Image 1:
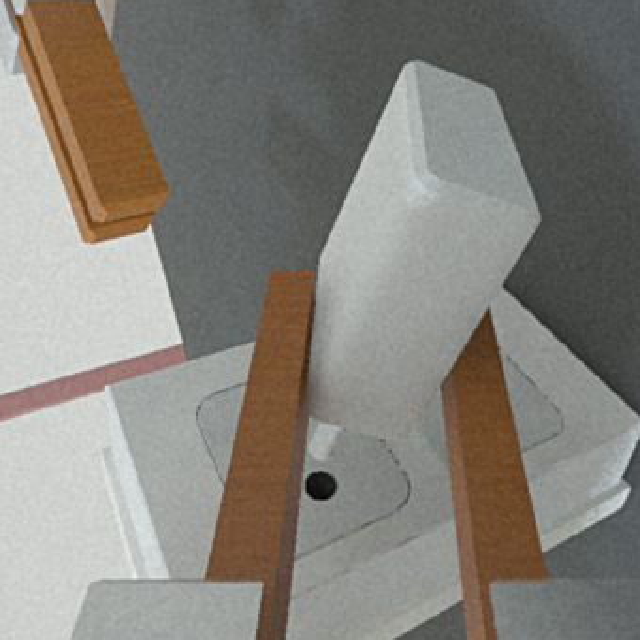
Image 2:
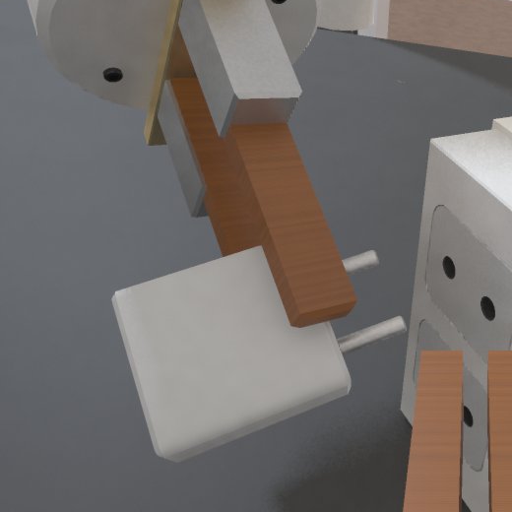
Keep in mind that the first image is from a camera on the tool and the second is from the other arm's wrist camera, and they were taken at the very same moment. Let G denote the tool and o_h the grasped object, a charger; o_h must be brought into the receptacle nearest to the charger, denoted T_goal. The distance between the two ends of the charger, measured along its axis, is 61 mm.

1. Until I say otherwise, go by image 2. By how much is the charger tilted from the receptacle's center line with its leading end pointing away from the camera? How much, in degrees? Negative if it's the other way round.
-14

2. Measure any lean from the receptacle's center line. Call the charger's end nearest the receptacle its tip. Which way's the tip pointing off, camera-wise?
Toward the camera.

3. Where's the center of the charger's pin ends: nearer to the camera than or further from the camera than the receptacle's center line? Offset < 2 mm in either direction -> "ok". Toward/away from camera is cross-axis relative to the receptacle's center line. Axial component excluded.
Further

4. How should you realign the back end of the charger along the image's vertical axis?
Tilt it up

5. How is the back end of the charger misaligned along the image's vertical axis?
Tilted down

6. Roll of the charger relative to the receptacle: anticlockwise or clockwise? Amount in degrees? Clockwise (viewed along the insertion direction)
Clockwise, 30°

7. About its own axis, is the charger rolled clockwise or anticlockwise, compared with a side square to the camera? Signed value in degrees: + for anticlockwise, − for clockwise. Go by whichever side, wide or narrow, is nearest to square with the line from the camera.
16
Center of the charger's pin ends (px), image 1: (323, 407)
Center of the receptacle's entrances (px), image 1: (299, 447)
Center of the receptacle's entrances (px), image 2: (467, 287)
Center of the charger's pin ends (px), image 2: (390, 289)
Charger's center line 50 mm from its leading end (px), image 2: (190, 361)
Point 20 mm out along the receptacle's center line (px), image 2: (401, 307)
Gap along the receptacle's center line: 19.2 mm
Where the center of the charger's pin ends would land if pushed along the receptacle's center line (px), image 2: (453, 272)
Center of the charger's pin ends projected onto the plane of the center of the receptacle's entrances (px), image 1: (315, 476)
